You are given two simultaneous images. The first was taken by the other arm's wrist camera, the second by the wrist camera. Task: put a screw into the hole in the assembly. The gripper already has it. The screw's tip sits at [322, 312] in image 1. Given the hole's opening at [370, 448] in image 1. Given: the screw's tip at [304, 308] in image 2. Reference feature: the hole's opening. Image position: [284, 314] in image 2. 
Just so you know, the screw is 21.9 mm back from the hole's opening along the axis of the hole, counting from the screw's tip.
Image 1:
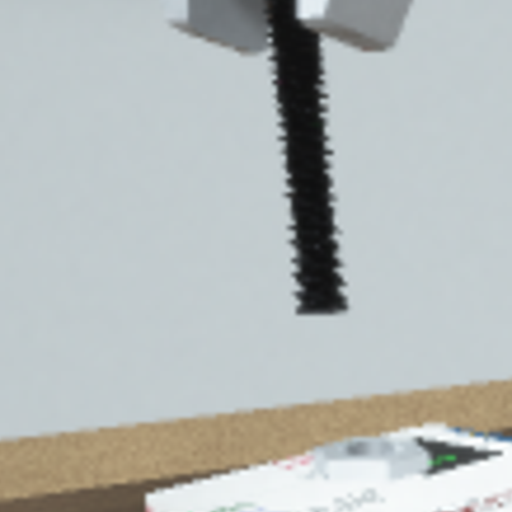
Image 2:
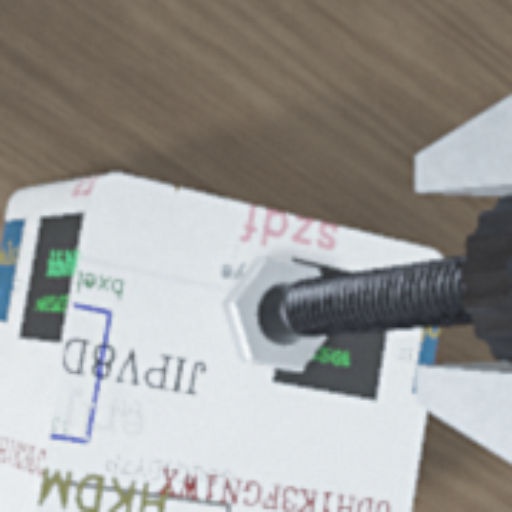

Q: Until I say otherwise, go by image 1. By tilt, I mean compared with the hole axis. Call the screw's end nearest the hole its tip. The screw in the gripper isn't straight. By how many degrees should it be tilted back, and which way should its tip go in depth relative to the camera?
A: 3°, tip away from the camera
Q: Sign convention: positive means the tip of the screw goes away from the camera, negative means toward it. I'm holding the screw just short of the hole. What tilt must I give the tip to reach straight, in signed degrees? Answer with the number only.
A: 3
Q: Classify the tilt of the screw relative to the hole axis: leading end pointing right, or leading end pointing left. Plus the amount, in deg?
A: 3° right
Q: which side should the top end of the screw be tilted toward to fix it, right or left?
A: right
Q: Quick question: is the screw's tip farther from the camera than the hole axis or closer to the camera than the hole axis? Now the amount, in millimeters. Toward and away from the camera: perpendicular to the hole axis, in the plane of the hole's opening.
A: 7 mm closer
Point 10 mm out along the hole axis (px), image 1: [368, 384]
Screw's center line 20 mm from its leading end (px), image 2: [389, 298]
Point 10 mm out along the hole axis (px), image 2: [319, 315]
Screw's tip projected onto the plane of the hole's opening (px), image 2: [229, 305]
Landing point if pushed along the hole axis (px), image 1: [327, 460]
